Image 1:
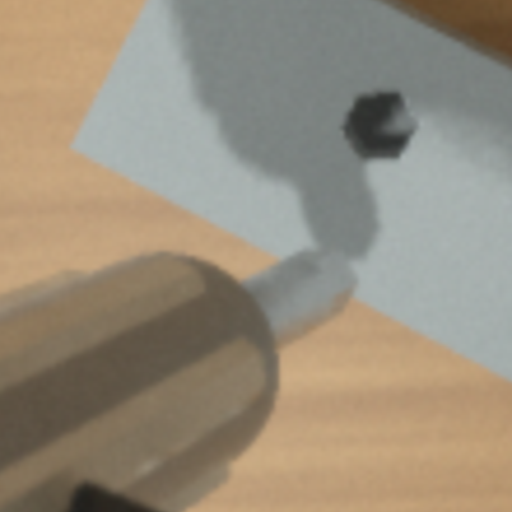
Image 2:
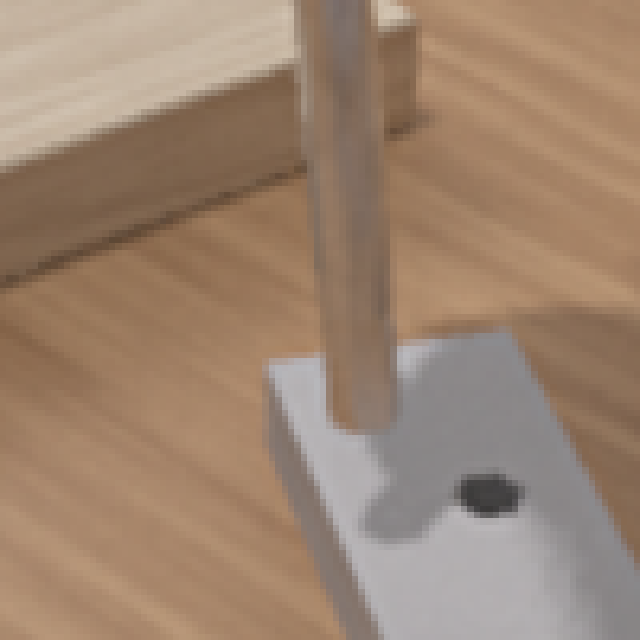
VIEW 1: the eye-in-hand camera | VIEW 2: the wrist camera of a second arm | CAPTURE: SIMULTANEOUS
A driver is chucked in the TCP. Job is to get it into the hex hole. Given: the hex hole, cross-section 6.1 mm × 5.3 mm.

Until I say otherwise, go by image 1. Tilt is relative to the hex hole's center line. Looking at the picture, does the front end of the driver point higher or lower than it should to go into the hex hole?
lower

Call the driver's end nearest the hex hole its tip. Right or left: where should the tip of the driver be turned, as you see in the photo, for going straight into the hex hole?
left

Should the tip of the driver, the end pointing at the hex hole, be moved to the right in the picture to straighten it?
No

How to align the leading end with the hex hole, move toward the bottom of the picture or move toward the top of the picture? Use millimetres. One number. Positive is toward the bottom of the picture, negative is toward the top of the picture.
-11

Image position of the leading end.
[324, 280]

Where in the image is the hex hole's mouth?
[380, 127]

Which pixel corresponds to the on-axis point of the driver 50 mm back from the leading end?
[149, 376]

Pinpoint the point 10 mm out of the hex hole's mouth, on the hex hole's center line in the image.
[376, 143]

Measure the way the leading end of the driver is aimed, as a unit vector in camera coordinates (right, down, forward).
[0.38, -0.18, 0.91]

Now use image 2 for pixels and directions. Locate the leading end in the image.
[365, 421]

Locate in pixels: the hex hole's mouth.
[489, 494]

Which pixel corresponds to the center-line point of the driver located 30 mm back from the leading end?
[337, 53]

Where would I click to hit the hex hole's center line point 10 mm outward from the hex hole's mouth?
[495, 399]

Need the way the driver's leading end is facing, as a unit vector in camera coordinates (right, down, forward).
[-0.01, 0.82, 0.58]

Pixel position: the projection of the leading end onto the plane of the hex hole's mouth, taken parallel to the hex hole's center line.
[363, 528]

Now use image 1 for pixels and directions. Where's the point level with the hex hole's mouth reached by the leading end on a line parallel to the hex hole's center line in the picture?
[331, 257]
